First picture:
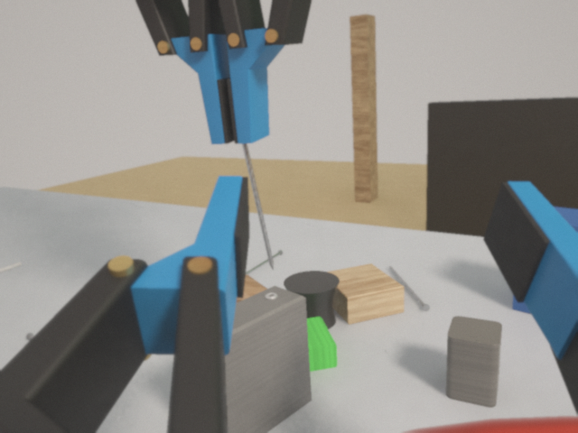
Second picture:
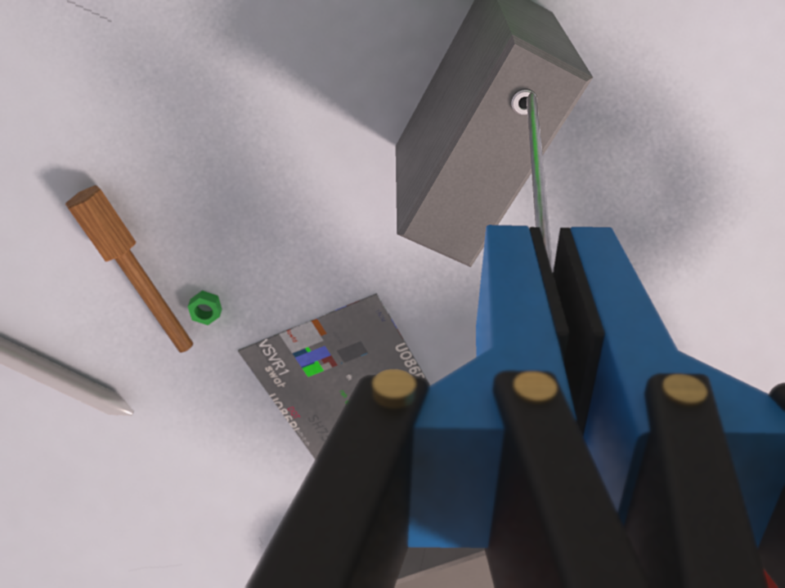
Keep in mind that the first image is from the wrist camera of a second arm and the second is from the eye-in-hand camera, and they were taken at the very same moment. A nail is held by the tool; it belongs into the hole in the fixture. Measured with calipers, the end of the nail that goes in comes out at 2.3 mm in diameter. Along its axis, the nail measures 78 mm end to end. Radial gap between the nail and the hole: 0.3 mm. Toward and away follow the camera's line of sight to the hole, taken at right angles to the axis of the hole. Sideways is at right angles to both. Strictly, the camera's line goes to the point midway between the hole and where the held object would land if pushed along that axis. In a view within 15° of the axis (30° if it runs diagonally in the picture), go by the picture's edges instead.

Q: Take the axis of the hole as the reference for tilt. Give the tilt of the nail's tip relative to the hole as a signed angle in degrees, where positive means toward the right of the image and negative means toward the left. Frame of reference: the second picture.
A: +8°
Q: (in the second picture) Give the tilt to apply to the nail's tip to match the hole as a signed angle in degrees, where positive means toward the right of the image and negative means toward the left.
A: -8°
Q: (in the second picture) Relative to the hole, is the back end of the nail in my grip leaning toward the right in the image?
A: No
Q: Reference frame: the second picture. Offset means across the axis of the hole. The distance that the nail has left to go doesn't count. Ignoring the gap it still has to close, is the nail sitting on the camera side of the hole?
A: Yes
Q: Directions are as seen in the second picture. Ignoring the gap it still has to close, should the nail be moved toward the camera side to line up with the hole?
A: No
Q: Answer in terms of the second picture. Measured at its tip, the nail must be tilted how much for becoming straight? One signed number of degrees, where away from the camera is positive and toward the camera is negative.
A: +4°
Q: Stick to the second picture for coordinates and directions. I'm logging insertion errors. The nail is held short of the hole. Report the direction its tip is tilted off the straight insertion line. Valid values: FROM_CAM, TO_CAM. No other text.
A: TO_CAM
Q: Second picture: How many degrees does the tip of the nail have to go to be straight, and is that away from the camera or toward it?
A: 4°, away from the camera
